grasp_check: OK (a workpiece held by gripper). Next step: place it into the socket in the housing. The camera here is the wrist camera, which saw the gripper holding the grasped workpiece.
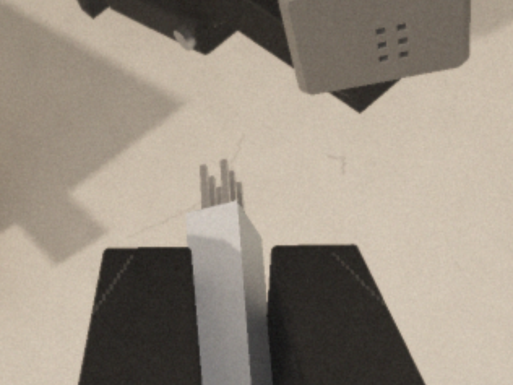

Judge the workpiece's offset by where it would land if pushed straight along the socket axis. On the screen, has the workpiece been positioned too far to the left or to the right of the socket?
It has been positioned too far to the left.
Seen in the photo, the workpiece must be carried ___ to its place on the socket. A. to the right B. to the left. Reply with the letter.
A
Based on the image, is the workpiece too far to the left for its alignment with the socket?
Yes
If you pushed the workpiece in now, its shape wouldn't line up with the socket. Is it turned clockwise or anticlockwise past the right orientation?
It's turned anticlockwise past it.
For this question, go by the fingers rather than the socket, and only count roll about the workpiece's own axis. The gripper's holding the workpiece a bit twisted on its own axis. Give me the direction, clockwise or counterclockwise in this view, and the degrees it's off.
Counterclockwise, 24°
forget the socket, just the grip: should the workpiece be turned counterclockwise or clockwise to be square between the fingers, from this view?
clockwise
